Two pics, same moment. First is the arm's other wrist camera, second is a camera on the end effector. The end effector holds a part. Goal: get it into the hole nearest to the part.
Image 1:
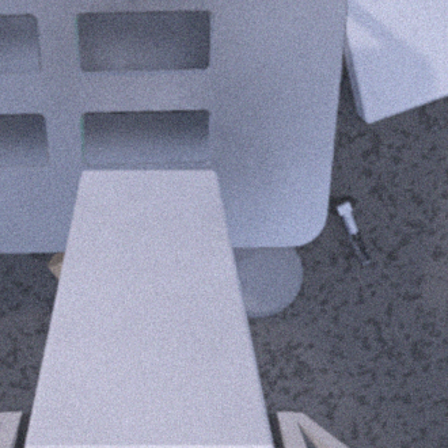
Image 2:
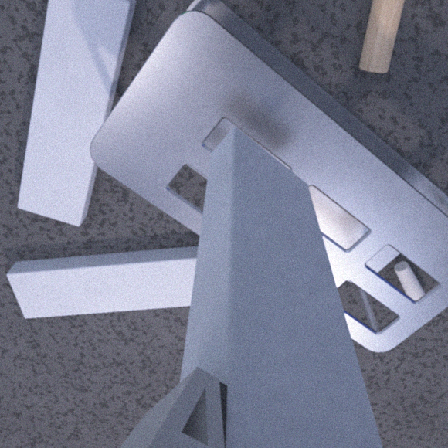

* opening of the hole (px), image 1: (146, 139)
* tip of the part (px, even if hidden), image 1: (149, 195)
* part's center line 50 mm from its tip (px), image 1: (149, 259)
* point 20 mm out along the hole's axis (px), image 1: (147, 156)
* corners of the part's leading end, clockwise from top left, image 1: (85, 173), (212, 173), (210, 216), (87, 216)
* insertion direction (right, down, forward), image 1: [-0.02, -0.53, 0.85]
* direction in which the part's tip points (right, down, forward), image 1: [0.00, -0.55, 0.84]
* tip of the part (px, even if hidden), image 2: (260, 169)
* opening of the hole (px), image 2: (247, 157)
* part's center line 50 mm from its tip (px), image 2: (265, 229)
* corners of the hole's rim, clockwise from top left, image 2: (224, 117), (291, 170), (269, 194), (202, 144)
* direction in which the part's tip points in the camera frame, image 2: [0.00, -0.49, 0.87]
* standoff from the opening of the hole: 30.7 mm
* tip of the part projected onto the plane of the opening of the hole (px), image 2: (259, 143)
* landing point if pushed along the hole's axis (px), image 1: (147, 166)
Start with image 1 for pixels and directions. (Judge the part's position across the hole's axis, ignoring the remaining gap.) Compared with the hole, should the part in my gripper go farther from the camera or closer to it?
It should go closer to the camera.
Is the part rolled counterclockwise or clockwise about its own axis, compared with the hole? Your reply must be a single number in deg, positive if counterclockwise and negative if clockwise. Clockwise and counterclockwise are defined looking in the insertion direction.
-1
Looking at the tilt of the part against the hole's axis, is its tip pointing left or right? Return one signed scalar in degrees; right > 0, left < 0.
1
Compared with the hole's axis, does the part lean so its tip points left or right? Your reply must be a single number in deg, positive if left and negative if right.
-1
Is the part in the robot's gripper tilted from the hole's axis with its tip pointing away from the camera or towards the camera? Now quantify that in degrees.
towards, 1°
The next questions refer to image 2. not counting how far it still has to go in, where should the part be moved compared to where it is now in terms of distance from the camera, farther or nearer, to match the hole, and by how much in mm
farther, 7.0 mm
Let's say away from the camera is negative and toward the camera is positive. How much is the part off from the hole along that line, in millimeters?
+7.0 mm
